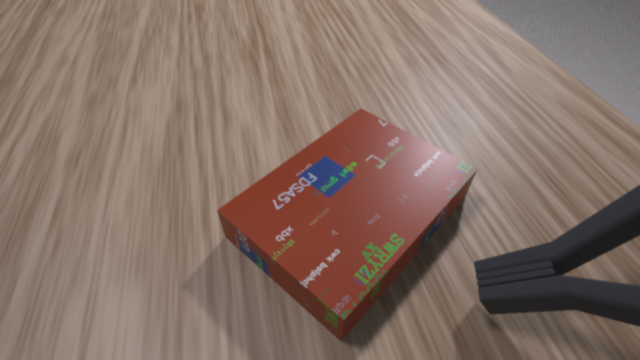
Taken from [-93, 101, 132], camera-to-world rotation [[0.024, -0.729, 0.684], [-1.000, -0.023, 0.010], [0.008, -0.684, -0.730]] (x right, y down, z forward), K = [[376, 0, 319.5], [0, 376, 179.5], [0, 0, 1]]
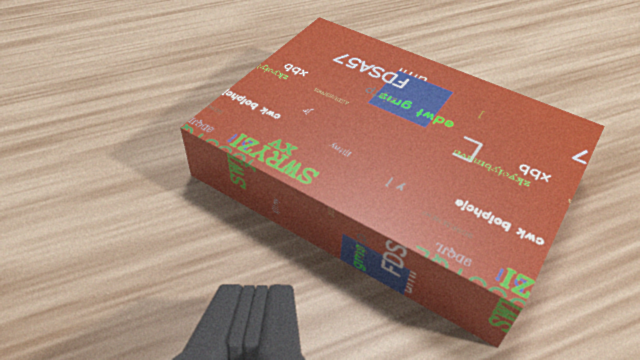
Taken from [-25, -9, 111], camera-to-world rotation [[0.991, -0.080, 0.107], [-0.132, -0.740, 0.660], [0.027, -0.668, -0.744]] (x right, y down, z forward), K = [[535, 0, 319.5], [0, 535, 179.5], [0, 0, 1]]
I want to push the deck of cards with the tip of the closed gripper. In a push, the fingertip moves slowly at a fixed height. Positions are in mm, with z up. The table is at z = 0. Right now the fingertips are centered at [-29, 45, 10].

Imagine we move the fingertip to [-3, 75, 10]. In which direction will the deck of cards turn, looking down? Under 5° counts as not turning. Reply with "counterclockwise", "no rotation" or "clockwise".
no rotation
